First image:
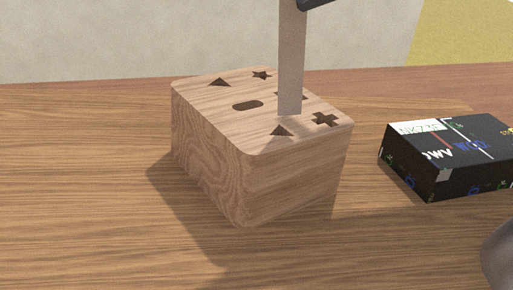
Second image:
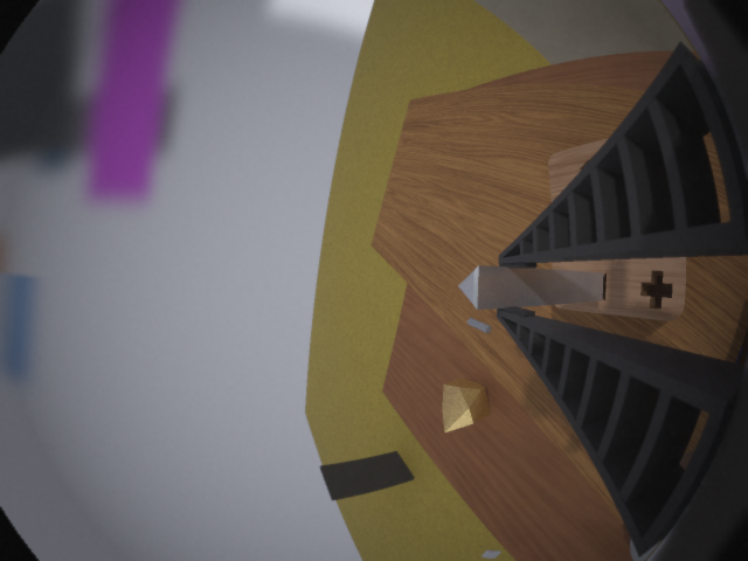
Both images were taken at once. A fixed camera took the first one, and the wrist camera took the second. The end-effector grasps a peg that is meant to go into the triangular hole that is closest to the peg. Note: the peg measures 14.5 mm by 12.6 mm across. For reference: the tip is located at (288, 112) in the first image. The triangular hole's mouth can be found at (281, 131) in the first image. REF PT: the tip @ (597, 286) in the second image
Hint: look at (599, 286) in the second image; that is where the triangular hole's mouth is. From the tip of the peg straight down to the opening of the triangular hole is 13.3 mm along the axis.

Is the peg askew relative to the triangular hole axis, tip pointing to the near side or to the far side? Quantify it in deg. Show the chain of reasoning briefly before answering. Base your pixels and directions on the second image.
If it were straight, the peg would be seen about 18° from end-on
It's seen about 28° from end-on
Its back end leans 28 - 18 = 10° to the far side, so its tip points to the near side
=> Near side, 10°

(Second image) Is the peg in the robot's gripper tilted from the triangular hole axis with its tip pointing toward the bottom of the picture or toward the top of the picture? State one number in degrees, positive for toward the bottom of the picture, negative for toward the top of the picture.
-4

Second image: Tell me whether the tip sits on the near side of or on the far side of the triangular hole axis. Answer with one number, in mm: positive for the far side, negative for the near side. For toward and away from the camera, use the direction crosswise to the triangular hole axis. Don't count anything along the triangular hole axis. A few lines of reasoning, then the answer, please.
The second image: tip at (597, 286), triangular hole at (599, 286)
The first image: tip at (288, 112), triangular hole at (281, 131)
Let g be the gap along the axis, d the offset away from the second image's camera, and s the offset downward in the second image
s ≈ 0.0 mm
In the second image it looks 0.9 mm out along the axis: 0.3 g + 0.95 d = 0.9
In the first image it looks 12.4 mm out along the axis: 0.86 g - 0.31 d - 0.4 s = 12.4
Solving: g = 13.3 mm, d = -3.2 mm
=> -3.2

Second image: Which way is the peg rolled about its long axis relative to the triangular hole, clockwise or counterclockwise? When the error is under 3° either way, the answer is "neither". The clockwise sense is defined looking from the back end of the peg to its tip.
neither
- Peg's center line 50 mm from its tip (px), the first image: (291, 38)
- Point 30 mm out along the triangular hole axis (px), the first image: (287, 88)
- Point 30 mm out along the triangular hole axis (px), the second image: (582, 284)
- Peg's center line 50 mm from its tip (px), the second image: (544, 286)
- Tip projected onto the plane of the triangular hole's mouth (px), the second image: (603, 287)
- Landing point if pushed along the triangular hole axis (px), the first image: (285, 130)

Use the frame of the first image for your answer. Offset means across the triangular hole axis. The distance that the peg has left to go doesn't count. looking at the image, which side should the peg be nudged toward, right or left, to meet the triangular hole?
left
